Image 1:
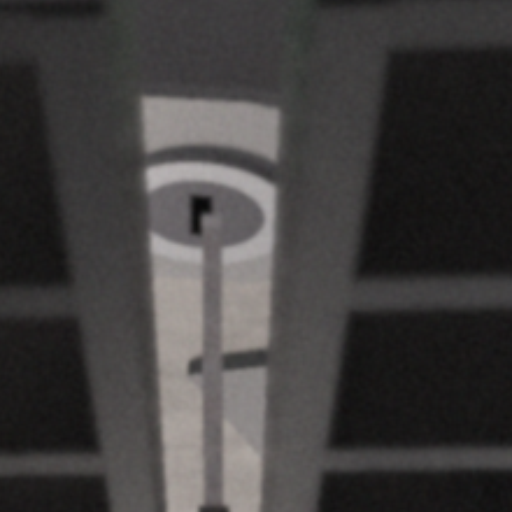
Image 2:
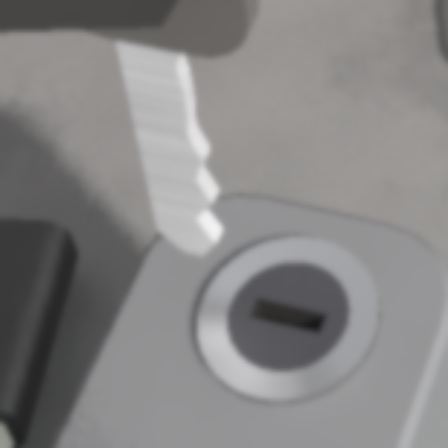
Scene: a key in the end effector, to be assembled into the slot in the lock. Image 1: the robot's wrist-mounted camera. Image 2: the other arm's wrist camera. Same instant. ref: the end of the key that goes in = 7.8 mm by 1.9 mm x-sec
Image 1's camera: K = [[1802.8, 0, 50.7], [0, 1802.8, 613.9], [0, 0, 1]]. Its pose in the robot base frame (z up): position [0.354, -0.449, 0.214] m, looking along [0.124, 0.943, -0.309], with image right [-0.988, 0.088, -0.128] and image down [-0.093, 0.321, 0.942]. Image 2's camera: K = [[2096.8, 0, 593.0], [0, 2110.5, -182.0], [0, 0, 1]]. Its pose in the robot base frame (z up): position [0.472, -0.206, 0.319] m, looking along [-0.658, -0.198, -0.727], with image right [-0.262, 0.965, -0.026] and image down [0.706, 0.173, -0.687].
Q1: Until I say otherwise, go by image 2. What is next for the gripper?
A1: Tilt the key's rear end 3° left and 5° closer to the camera, pivoting on its tip. Move the key 7.6 mm right and 7.6 mm closer to the camera. Then slide it straight in.
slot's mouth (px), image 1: (201, 215)
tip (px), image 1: (211, 221)
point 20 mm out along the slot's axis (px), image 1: (181, 381)
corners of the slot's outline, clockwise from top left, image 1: (189, 193), (212, 195), (212, 236), (190, 234)
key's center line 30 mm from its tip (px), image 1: (213, 494)
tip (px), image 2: (197, 247)
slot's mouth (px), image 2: (288, 315)
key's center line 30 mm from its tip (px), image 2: (159, 62)
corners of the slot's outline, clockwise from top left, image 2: (257, 297), (327, 314), (319, 333), (249, 317)
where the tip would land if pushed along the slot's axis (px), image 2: (207, 280)
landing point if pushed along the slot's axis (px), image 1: (218, 162)
